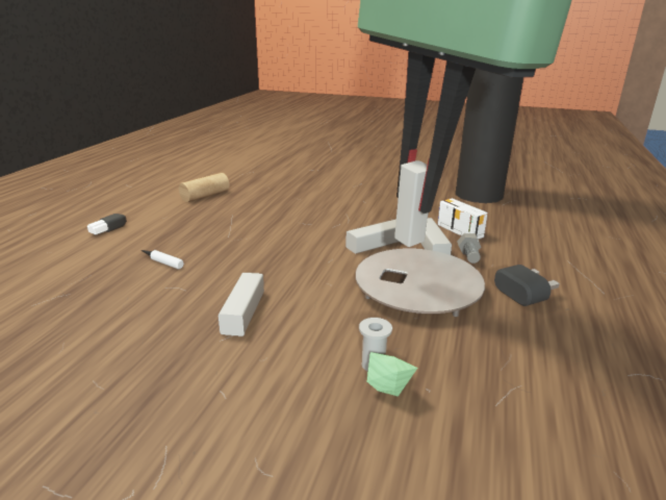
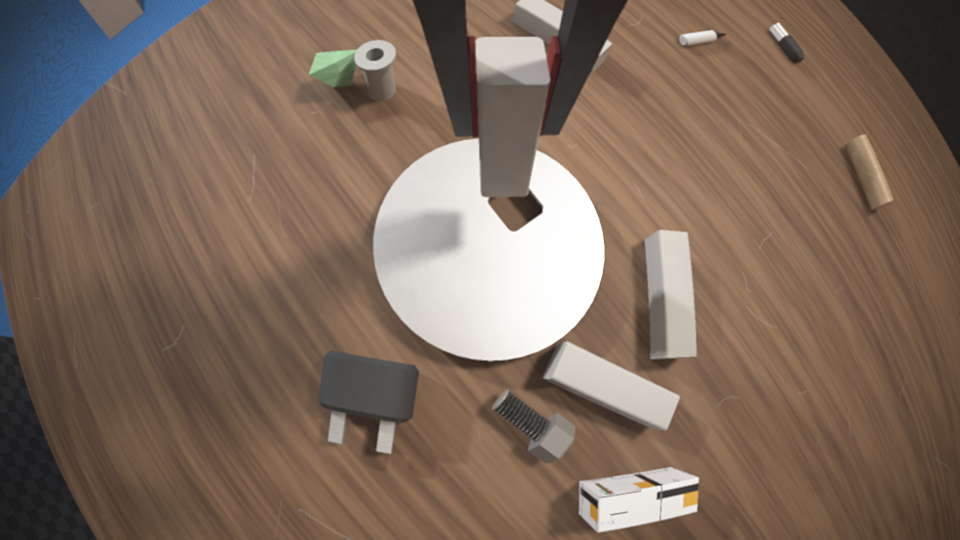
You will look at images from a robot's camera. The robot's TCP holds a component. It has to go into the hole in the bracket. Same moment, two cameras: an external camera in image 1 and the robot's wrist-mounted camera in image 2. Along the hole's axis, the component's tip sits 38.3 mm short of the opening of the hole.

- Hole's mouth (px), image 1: [393, 276]
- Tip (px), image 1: [409, 238]
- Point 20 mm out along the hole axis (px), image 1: [395, 255]
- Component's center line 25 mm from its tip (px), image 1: [412, 211]
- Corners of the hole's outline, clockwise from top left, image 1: [385, 268], [408, 272], [402, 283], [378, 279]
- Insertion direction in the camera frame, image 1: [-0.01, 0.90, 0.44]
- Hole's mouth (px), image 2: [516, 204]
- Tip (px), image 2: [503, 175]
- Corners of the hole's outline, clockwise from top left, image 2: [485, 199], [519, 177], [546, 210], [512, 233]
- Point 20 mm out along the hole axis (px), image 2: [523, 187]
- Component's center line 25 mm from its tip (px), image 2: [506, 138]
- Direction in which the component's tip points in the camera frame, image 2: [0.02, 0.29, 0.96]
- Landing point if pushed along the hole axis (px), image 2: [492, 212]
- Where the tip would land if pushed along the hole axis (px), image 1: [405, 280]
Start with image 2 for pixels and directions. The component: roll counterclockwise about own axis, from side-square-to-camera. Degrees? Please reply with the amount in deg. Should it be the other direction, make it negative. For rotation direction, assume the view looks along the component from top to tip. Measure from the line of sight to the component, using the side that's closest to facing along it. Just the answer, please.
6.7
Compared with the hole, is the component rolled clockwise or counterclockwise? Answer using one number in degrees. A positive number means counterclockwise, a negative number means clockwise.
-35.0
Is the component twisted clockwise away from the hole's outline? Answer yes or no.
Yes
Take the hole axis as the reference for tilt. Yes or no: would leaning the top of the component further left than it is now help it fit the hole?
no
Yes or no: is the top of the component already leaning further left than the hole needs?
yes
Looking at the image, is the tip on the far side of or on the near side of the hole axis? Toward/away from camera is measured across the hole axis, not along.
Near side
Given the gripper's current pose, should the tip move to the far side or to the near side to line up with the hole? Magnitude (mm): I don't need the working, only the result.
8 mm to the far side
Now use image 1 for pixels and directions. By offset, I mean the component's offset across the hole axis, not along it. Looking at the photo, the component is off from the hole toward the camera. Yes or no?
Yes
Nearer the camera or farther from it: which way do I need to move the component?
Farther from it.
